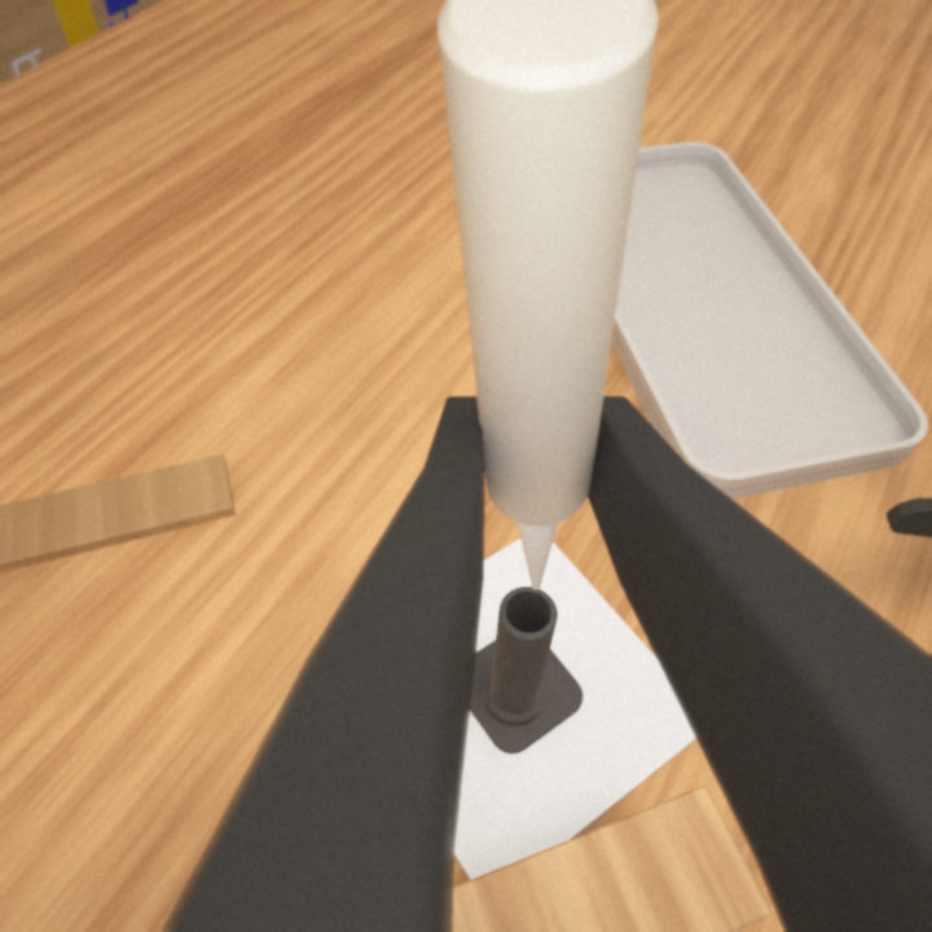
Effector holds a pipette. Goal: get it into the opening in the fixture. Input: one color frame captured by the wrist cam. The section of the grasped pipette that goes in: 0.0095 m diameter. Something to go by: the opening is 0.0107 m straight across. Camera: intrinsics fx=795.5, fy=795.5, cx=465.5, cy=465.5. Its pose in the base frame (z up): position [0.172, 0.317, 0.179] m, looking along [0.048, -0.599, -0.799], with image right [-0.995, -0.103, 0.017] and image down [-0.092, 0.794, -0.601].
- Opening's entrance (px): (528, 611)
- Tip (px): (536, 585)
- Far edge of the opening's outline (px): (532, 591)
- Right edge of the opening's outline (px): (551, 616)
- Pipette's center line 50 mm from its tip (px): (538, 474)
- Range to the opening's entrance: 18.8 cm
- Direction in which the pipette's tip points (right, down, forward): [0.07, 0.48, 0.88]
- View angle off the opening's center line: 27°
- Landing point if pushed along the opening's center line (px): (528, 626)
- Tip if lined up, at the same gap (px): (535, 570)
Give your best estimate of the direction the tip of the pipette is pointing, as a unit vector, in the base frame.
[-0.07, -0.15, -0.99]
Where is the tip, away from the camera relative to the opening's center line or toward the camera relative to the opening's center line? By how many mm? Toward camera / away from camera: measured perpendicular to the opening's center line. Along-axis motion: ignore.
Toward, 3.6 mm
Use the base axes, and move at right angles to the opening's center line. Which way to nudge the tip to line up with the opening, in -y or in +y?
-y
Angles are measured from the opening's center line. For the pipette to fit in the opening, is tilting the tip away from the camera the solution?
No
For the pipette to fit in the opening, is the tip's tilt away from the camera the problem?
Yes
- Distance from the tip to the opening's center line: 3.6 mm
